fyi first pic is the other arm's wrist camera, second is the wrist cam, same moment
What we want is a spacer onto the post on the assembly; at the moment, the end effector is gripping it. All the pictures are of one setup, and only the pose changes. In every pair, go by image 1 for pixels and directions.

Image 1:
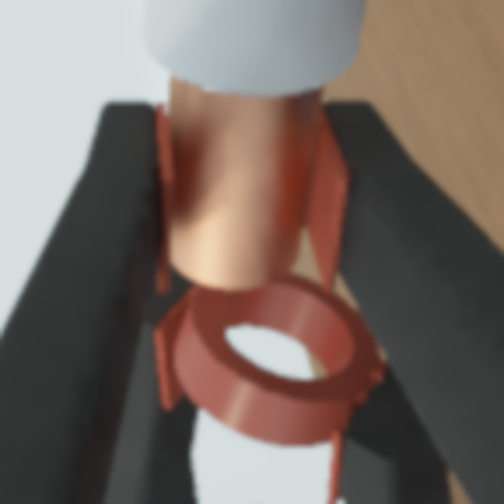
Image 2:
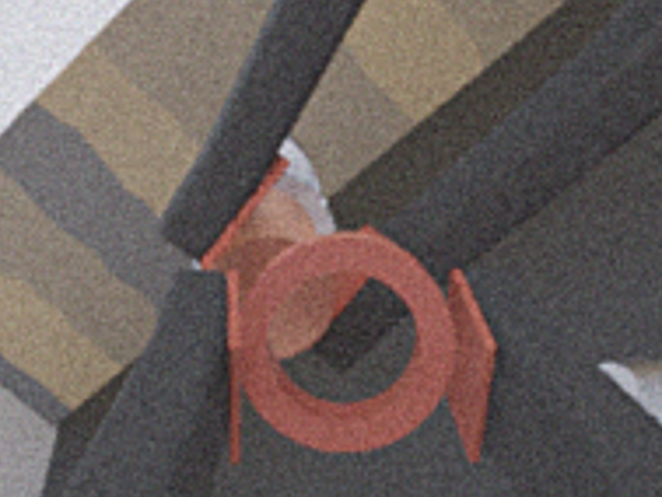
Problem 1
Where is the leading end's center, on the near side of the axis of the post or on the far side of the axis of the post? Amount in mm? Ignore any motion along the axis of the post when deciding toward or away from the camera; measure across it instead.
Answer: 4 mm to the near side

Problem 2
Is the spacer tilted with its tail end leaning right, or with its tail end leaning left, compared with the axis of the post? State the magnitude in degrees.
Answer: 11° left
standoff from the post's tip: 13 mm

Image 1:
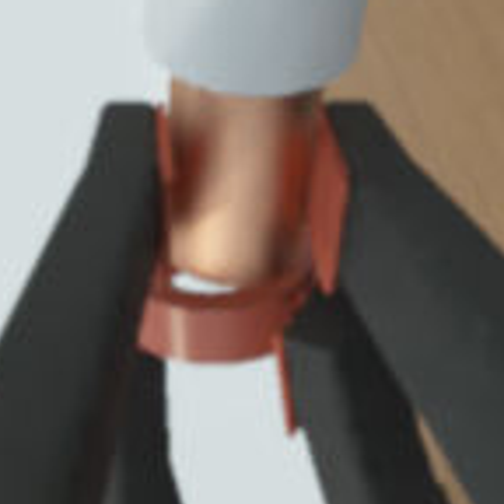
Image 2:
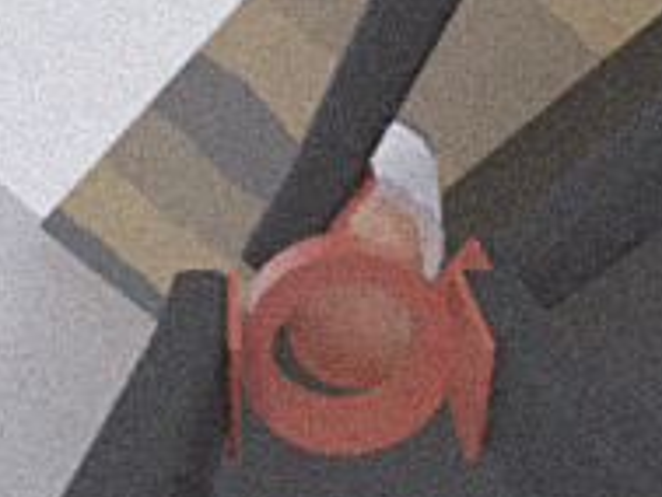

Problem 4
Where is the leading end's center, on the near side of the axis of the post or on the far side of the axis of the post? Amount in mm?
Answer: 1 mm to the far side

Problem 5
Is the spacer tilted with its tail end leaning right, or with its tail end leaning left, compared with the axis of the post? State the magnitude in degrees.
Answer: 7° right
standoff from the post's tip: 3 mm

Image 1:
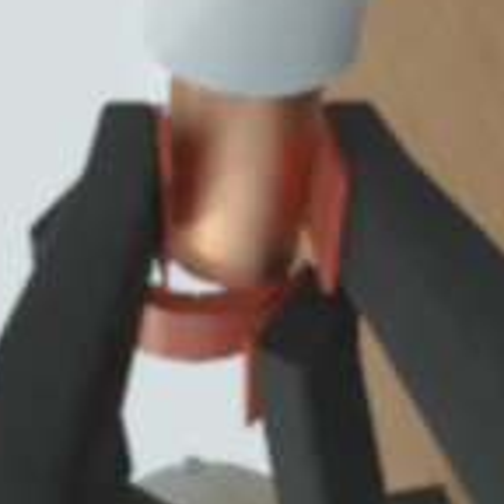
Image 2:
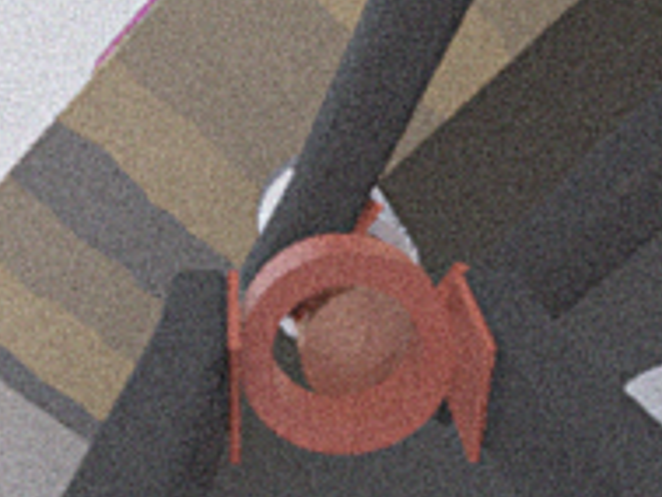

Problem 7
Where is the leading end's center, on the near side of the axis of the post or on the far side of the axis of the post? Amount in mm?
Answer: 1 mm to the near side

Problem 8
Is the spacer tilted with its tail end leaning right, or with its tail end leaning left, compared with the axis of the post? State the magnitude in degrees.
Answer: 0°
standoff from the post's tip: 0 mm
